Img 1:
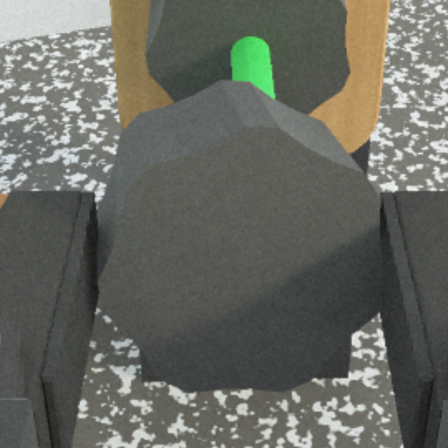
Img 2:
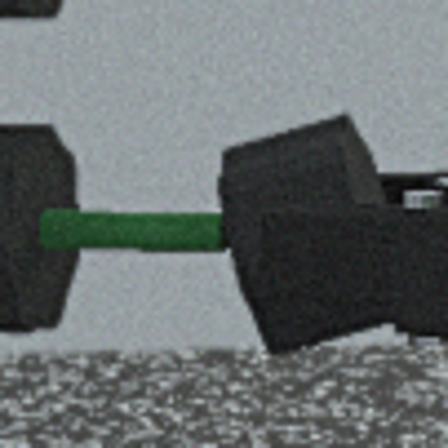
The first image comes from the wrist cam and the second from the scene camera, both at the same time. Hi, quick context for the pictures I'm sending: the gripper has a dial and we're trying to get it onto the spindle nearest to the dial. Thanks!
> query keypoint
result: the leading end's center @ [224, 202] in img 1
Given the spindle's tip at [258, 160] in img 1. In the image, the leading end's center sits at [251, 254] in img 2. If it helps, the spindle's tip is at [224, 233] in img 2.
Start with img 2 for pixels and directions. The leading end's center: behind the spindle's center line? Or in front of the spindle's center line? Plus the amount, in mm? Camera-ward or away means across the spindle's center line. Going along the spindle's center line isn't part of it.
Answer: 4 mm in front
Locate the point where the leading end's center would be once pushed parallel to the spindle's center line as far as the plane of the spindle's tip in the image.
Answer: [215, 254]
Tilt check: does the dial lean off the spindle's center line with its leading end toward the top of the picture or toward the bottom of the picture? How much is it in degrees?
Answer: 17° down
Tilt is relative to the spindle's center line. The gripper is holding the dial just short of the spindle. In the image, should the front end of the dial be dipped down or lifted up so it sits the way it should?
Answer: up
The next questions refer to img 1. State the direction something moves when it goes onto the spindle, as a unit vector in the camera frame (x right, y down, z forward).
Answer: [-0.03, -0.56, 0.83]
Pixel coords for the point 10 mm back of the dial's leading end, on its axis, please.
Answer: [237, 240]
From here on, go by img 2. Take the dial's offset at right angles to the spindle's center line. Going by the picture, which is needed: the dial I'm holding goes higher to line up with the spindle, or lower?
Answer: higher
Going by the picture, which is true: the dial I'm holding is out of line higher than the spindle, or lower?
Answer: lower
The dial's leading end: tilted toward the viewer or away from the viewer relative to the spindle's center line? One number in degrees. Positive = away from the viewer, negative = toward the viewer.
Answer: -5
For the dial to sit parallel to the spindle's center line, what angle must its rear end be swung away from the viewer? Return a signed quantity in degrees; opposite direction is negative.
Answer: -5
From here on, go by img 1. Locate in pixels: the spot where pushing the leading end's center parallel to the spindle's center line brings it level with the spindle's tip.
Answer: [223, 176]
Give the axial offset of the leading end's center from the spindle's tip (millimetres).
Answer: 5
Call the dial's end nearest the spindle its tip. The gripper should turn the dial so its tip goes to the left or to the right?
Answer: So the tip goes to the right.
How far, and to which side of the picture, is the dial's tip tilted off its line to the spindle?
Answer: 8° to the left
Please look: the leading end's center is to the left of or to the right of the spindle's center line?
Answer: left
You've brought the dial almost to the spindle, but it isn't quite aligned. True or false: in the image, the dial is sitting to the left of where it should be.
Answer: True
